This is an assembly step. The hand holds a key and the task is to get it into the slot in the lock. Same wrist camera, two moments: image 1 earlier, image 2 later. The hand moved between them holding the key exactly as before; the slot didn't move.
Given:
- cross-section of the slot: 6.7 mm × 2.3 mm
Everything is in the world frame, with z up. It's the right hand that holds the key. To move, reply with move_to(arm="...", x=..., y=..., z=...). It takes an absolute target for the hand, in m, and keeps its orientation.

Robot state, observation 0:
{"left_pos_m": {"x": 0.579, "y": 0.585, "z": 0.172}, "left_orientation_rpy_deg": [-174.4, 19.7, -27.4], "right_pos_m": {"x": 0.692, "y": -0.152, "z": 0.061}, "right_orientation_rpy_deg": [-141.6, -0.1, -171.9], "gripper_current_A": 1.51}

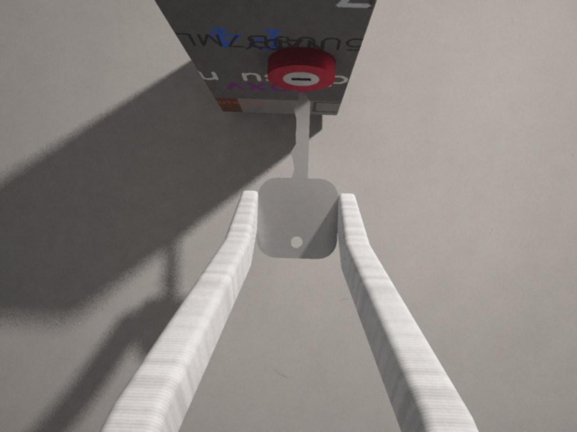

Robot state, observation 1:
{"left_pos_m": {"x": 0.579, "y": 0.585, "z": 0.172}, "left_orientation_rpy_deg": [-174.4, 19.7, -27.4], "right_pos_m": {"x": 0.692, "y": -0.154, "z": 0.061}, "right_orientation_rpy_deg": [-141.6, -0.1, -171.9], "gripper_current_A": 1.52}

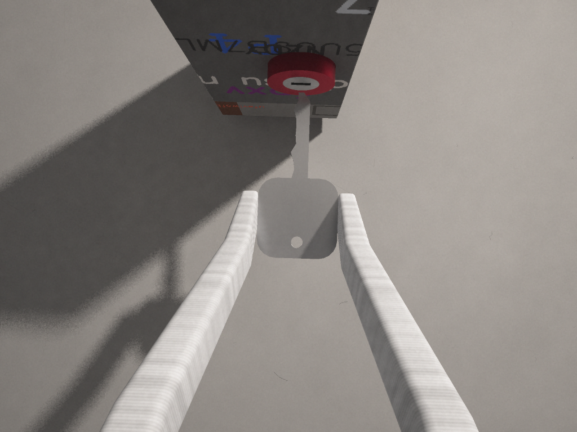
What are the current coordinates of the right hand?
{"x": 0.692, "y": -0.154, "z": 0.061}
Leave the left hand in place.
move_to(arm="left", x=0.579, y=0.585, z=0.172)
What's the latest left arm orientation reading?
[-174.4, 19.7, -27.4]
